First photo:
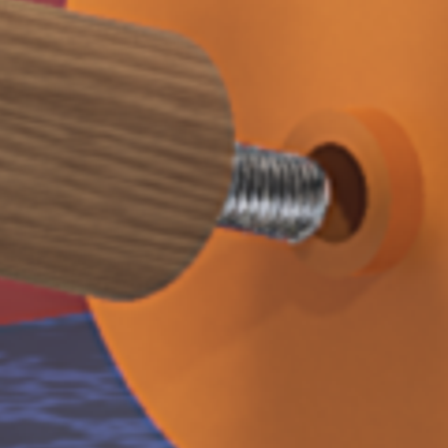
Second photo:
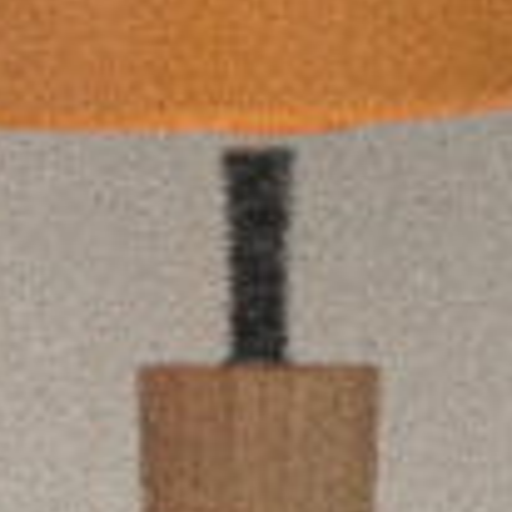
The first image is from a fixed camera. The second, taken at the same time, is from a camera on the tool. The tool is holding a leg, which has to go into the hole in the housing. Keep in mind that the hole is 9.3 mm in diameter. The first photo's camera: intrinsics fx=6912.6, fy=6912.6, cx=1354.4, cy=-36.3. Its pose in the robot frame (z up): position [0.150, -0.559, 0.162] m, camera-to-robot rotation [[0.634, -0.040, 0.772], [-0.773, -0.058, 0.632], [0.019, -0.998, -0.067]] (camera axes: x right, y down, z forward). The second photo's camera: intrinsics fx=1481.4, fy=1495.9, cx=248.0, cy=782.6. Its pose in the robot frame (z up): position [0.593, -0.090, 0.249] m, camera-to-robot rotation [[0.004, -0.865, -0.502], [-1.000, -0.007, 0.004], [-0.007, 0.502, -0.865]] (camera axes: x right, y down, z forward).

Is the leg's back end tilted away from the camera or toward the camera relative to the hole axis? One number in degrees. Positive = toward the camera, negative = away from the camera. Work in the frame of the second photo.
+13
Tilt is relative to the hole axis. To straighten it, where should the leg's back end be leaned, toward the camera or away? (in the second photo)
It should be leaned away from the camera.
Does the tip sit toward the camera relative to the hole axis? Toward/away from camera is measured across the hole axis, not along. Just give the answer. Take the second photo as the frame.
No
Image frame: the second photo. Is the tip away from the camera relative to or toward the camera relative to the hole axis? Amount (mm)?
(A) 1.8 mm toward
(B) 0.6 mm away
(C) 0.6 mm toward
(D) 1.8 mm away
B
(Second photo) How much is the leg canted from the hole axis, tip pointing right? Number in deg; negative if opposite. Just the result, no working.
+1
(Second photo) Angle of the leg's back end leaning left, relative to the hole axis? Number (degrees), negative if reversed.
+1
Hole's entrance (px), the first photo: (332, 193)
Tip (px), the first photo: (300, 200)
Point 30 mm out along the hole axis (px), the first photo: (79, 216)
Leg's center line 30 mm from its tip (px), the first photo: (51, 147)
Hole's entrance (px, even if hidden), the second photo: (276, 124)
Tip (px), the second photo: (258, 149)
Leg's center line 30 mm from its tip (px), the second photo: (258, 471)
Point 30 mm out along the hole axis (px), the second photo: (278, 438)
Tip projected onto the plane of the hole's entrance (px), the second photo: (258, 124)
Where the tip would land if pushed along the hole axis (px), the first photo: (318, 198)
